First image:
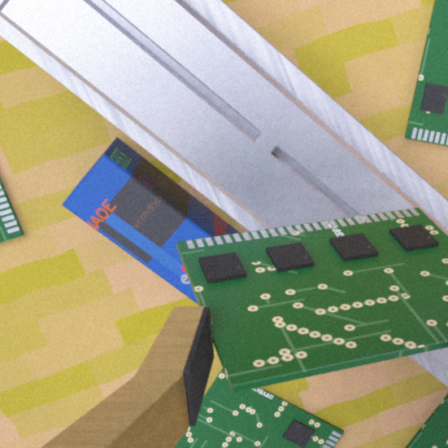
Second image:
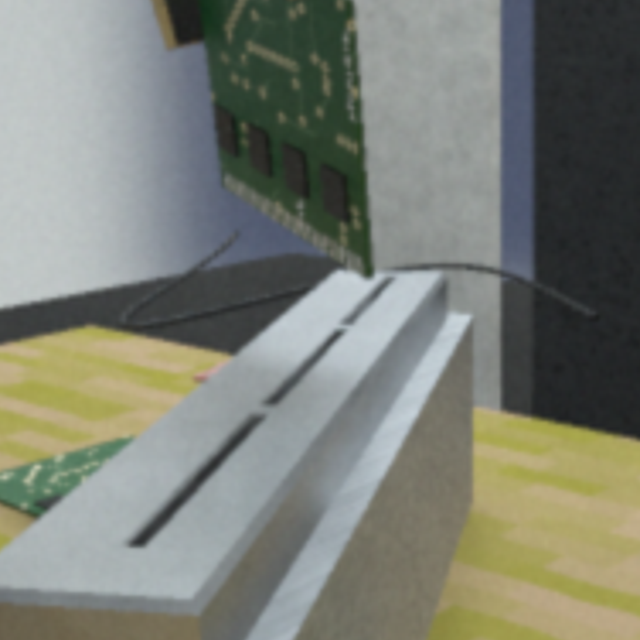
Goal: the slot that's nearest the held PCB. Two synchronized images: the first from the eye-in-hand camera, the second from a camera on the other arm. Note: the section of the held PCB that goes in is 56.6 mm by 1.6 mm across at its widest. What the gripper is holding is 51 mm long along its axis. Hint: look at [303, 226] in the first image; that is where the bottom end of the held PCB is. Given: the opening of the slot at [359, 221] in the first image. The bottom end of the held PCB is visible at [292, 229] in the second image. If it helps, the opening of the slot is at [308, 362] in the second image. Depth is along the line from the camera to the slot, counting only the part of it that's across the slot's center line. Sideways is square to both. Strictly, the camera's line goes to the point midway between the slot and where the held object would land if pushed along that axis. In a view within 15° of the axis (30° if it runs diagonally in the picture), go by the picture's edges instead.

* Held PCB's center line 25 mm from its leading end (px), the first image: [342, 281]
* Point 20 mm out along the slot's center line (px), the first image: [373, 245]
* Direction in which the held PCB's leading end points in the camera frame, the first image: [-0.37, -0.42, 0.83]
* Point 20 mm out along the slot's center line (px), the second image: [305, 255]
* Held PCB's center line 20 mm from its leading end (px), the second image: [282, 131]
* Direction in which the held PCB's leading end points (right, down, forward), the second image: [0.07, 0.89, 0.45]
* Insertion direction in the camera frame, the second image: [0.02, 0.98, 0.18]
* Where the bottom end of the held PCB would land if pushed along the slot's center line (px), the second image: [295, 342]
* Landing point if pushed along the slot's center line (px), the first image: [295, 201]
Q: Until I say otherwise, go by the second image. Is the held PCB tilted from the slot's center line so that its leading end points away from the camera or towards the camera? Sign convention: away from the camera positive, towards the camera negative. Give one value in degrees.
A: +16
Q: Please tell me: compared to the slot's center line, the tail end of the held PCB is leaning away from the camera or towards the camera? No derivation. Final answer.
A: Towards
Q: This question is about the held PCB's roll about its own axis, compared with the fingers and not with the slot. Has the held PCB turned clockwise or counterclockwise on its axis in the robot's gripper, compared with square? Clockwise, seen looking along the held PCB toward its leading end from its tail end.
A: Clockwise
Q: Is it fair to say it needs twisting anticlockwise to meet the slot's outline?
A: No
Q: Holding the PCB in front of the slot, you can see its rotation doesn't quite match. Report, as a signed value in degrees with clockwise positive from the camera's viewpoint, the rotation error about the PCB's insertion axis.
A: -43 degrees
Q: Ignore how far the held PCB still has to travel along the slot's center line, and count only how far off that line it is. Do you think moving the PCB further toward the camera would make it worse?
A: No
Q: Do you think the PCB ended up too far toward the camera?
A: No
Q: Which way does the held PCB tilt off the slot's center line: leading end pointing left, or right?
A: Right
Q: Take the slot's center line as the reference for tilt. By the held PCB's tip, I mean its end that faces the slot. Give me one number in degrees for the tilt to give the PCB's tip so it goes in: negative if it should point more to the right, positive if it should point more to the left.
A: +4°
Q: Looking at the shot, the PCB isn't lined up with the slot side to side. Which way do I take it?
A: Right
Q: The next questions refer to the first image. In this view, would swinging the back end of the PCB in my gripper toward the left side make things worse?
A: No
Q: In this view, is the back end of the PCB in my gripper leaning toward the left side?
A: No
